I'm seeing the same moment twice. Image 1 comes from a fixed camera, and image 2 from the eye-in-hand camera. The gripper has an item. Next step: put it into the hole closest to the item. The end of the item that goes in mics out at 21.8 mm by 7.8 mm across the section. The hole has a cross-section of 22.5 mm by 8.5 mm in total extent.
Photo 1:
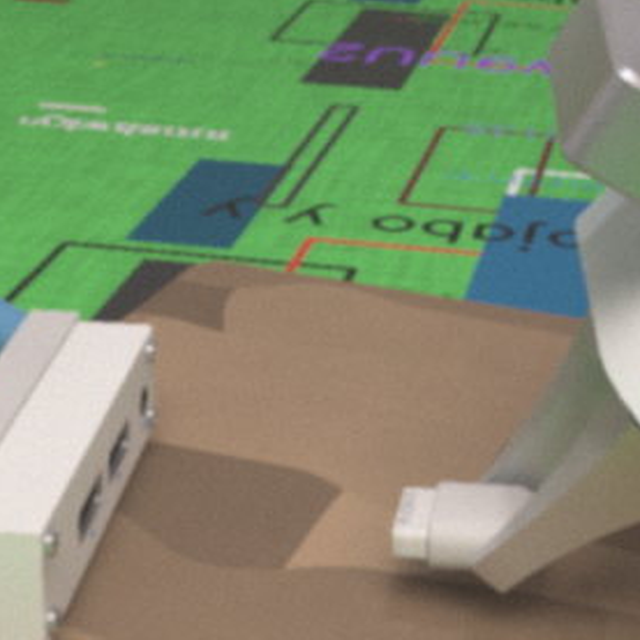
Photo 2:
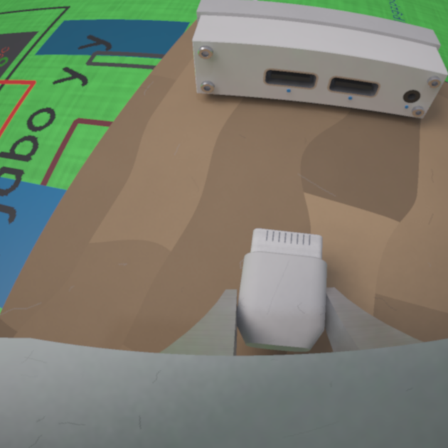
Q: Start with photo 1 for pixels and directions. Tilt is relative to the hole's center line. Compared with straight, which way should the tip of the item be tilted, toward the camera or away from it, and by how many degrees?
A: Toward the camera, 3°

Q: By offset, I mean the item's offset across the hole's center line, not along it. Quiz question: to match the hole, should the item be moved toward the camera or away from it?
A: Away from it

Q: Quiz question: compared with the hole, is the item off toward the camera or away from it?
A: Toward it
